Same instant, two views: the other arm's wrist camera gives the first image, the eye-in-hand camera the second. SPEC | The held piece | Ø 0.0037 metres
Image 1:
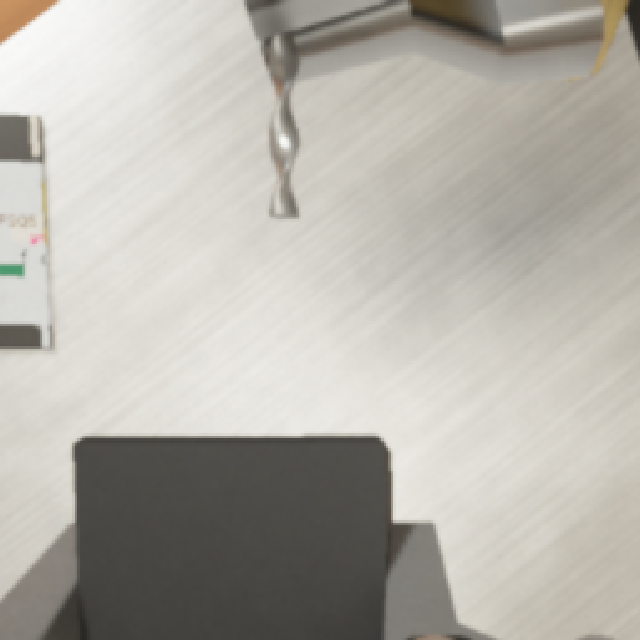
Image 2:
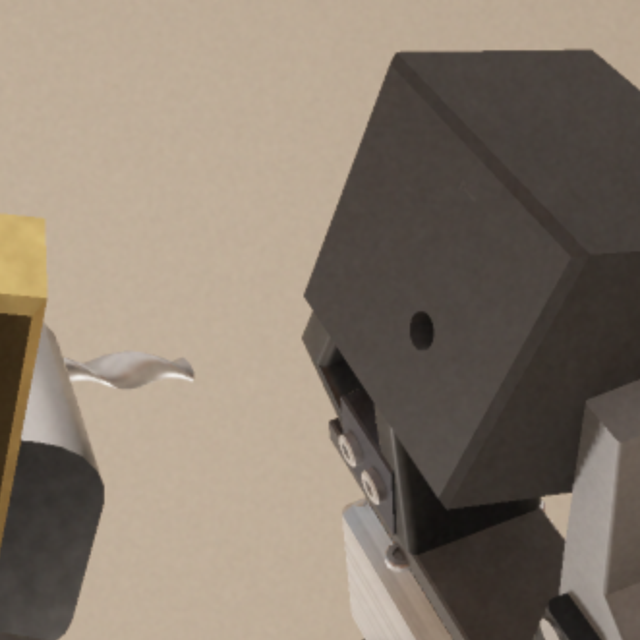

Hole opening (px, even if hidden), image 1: (281, 440)
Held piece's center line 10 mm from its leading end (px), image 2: (90, 371)
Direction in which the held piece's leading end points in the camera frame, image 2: [0.94, -0.03, 0.33]
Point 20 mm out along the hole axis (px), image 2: (242, 346)
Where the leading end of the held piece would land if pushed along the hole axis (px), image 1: (288, 440)

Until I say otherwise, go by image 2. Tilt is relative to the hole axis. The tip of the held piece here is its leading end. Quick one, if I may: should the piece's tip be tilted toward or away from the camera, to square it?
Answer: Toward

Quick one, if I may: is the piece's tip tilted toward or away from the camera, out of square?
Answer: Away
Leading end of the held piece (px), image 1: (284, 216)
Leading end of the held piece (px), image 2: (186, 369)
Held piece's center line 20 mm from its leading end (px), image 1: (284, 45)
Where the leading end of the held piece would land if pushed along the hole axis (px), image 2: (421, 348)

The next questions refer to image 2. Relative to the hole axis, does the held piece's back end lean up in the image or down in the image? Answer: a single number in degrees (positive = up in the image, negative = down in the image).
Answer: 3
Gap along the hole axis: 0.0260 m
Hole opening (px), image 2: (421, 331)

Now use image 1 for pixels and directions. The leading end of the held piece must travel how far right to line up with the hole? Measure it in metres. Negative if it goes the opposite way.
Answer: -0.0009

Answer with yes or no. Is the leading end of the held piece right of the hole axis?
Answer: Yes
